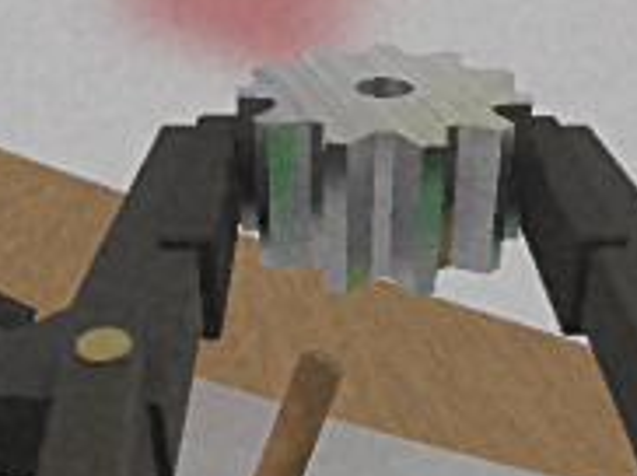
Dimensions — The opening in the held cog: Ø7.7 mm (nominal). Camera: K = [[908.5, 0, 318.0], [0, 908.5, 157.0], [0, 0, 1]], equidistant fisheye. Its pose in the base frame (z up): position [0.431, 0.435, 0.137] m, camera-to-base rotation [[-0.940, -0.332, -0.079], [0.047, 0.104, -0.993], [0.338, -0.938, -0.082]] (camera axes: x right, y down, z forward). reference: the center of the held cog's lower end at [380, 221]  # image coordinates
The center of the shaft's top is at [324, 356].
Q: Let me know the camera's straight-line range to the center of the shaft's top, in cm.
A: 13.1 cm
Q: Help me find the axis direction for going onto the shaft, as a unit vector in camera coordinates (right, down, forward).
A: [-0.34, 0.94, 0.08]
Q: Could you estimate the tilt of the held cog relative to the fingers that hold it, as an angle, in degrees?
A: 90.0
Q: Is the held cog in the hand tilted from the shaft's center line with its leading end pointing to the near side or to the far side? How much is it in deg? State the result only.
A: 22.4° to the far side
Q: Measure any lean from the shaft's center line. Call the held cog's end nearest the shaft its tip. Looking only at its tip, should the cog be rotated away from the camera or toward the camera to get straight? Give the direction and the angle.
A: Toward the camera, 22.4°
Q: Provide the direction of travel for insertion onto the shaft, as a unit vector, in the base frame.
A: [0.00, 0.00, -1.00]
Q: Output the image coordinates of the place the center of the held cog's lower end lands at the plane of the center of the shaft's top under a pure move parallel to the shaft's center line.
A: [326, 363]
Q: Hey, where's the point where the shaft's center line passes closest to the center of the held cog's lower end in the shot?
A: [376, 217]
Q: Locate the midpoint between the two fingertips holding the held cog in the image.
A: [377, 157]
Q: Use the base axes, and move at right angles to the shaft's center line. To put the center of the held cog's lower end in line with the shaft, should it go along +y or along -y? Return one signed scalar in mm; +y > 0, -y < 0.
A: -3
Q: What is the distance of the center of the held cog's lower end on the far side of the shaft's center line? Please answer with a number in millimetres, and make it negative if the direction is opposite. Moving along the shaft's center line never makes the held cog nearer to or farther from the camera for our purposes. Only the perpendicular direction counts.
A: -3
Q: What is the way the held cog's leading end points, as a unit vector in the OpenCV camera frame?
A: [0.00, 0.91, 0.41]
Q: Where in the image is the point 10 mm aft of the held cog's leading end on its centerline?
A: [382, 154]
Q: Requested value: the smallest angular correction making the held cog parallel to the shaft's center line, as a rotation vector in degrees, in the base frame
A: [19, -20, 0]
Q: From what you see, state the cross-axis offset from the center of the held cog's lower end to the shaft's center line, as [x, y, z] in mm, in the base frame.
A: [0.2, -2.8, 0.0]
